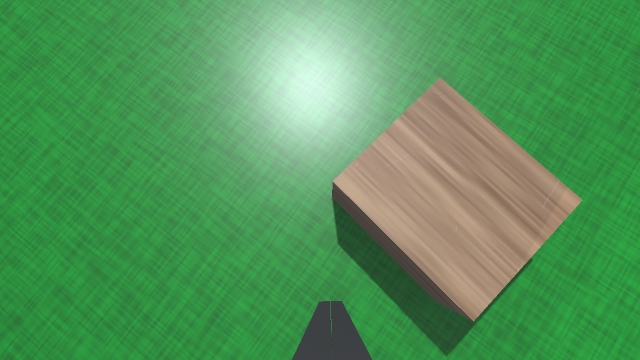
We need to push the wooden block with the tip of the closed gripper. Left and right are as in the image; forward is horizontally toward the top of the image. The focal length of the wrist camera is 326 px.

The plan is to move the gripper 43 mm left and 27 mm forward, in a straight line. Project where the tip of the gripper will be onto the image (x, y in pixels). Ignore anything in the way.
(223, 239)

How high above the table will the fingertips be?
33 mm

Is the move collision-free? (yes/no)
yes

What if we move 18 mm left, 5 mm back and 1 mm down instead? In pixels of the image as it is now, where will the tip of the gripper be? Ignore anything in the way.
(282, 324)

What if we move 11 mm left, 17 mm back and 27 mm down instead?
(306, 338)
